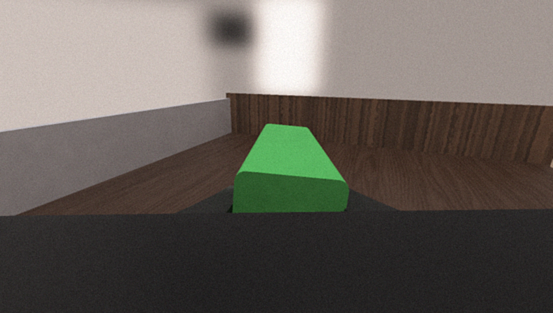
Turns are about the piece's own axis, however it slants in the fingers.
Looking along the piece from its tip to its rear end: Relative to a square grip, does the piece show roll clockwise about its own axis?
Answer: No
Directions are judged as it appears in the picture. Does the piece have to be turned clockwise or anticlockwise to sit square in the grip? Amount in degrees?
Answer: Anticlockwise, 7°
